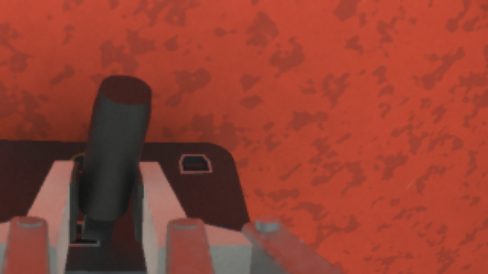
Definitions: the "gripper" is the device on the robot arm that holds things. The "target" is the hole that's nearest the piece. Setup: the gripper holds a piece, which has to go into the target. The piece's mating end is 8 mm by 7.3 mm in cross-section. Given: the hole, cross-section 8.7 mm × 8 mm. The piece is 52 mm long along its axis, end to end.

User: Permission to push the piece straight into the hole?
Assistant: No. Tilt the piece's tail end 7° left and 5° away from the camera, pivoting on its leading end. Shift the piece 4.1 mm left. Then slide it straight in.
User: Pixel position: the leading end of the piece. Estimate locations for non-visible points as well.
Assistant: [96, 230]
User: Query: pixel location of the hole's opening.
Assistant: [81, 233]
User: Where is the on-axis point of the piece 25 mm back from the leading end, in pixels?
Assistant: [109, 171]
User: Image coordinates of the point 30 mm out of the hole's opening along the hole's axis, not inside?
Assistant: [80, 152]
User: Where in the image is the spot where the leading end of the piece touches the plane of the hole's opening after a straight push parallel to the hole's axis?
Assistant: [96, 233]
